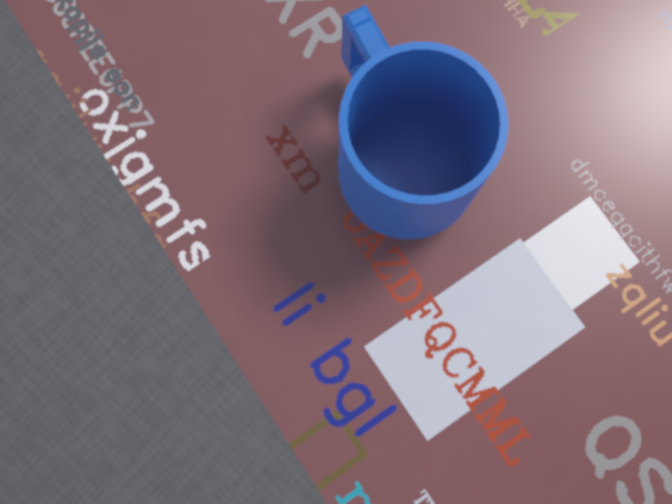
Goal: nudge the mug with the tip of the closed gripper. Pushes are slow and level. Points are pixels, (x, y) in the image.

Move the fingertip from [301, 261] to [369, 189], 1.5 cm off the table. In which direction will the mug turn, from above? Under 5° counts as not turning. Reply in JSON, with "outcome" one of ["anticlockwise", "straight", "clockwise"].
{"outcome": "straight"}
